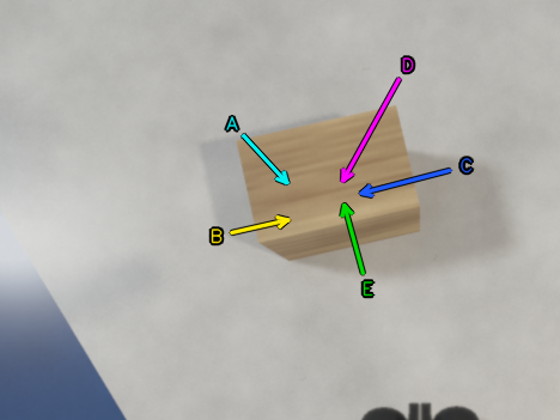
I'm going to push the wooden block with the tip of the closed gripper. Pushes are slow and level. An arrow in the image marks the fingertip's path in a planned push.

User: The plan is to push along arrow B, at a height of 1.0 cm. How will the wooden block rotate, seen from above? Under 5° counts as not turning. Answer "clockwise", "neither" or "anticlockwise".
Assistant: neither
